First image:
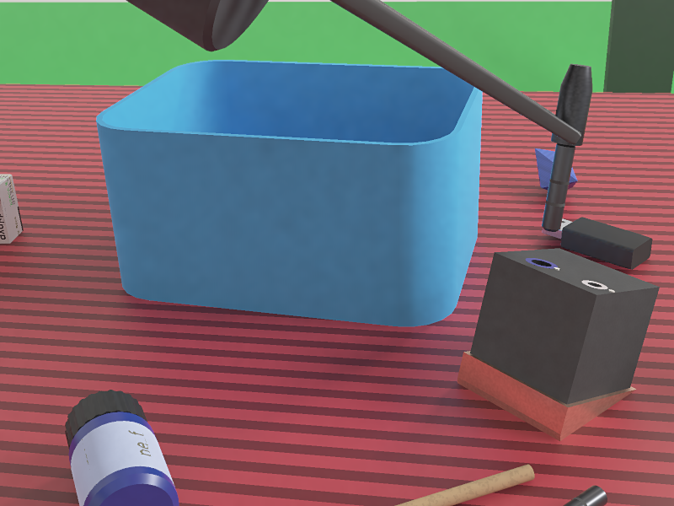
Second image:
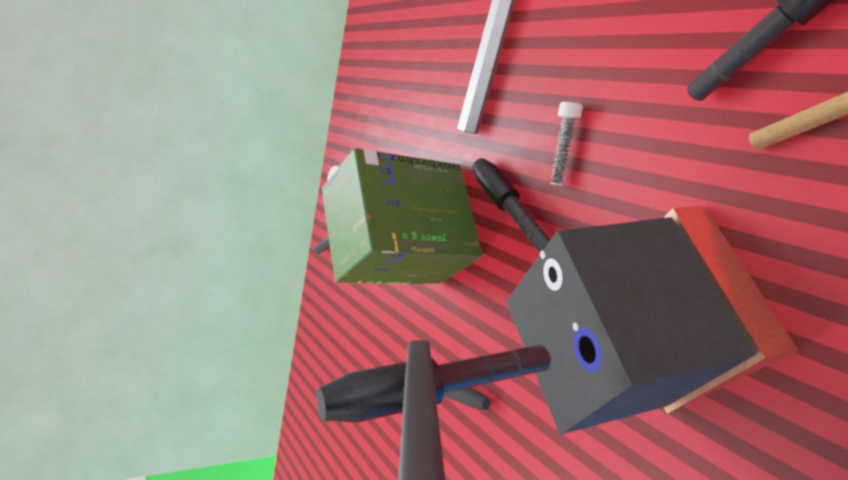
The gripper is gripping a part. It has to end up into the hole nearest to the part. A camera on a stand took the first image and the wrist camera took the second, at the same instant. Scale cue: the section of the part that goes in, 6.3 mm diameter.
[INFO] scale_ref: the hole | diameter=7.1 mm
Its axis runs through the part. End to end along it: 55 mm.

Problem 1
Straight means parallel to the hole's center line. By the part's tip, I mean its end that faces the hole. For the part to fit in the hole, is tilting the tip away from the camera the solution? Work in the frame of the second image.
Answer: No
